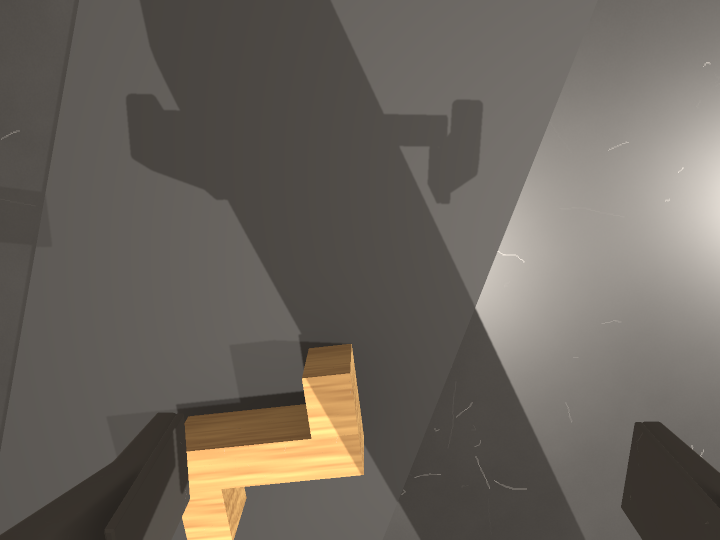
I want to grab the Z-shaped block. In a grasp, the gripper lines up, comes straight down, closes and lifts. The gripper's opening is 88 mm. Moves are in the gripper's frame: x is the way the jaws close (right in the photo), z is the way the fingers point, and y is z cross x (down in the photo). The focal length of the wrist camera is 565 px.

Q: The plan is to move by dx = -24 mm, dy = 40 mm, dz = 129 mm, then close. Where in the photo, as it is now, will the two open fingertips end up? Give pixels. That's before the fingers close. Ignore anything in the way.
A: [226, 365] and [427, 368]

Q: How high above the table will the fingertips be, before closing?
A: 26 mm

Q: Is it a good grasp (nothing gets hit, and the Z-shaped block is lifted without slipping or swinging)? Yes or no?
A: Yes

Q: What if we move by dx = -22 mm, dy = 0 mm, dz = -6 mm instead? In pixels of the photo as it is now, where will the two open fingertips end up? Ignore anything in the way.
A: [61, 473] and [525, 481]

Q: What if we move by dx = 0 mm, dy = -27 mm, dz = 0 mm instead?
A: [178, 330] and [647, 339]
